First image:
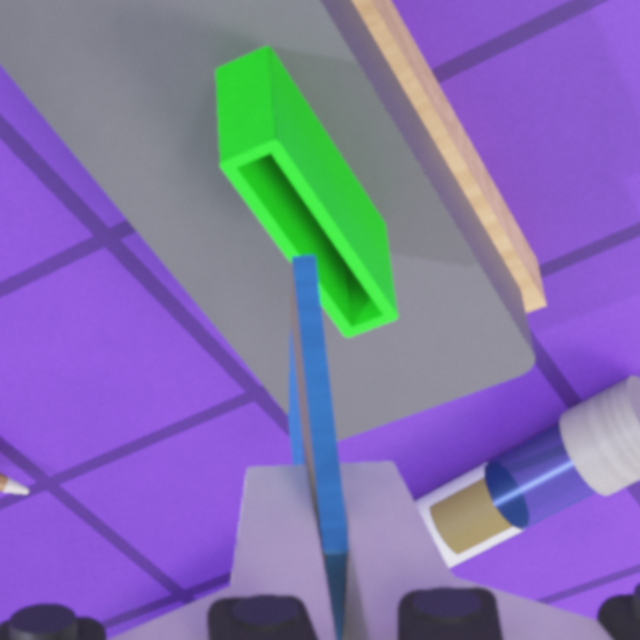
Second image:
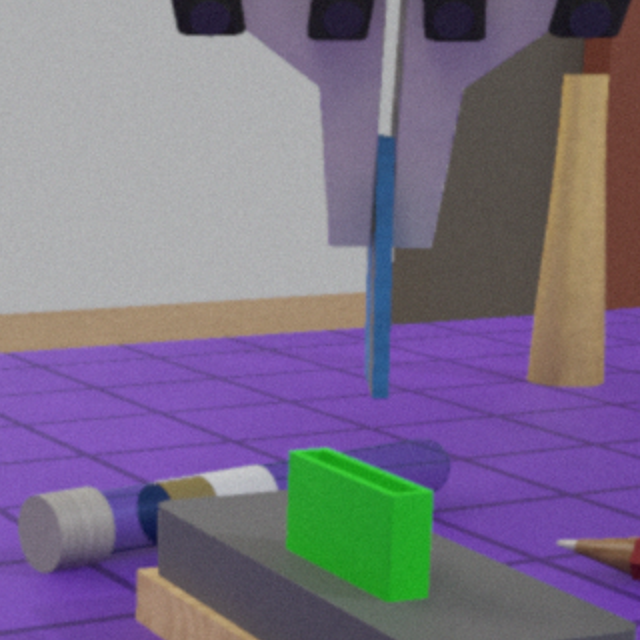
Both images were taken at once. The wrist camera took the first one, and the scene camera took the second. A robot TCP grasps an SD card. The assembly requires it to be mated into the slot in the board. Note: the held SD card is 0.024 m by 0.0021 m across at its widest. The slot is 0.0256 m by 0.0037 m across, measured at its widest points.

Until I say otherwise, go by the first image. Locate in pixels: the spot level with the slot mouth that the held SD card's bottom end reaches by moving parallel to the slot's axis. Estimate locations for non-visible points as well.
[293, 258]
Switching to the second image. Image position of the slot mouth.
[358, 470]
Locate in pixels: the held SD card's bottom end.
[376, 385]
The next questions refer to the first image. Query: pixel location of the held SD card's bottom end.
[300, 340]
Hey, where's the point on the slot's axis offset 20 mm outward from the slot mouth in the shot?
[328, 399]
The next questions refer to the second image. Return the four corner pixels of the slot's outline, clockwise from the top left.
[300, 452], [323, 450], [421, 490], [395, 493]
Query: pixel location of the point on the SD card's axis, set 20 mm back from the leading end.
[379, 231]
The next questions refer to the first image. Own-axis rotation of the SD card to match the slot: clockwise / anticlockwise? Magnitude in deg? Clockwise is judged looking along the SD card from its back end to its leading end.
27° anticlockwise
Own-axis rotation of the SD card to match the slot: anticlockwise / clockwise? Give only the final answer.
Anticlockwise
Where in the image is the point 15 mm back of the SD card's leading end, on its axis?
[314, 467]
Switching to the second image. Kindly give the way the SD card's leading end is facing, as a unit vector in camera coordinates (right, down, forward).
[0.01, 0.98, 0.22]
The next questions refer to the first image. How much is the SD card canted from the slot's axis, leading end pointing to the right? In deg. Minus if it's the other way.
-1
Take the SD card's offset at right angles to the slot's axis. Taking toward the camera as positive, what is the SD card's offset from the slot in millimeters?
-2 mm
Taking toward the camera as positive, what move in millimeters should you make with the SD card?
2 mm
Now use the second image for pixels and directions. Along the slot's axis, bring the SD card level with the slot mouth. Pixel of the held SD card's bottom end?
[372, 468]
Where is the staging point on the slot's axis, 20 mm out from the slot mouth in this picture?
[364, 319]
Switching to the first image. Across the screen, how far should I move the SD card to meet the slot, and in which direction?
2 mm to the right
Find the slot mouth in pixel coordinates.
[313, 245]
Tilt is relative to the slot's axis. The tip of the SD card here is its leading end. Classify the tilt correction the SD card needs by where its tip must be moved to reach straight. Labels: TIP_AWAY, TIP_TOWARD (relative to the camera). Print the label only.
TIP_AWAY
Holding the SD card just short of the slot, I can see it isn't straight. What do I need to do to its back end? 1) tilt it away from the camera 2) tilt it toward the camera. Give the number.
2
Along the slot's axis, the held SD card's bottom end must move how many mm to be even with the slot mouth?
11 mm
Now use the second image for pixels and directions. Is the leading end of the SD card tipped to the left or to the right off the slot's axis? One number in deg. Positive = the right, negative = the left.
1
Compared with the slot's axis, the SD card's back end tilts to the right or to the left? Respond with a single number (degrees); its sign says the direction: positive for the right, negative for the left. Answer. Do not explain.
-1
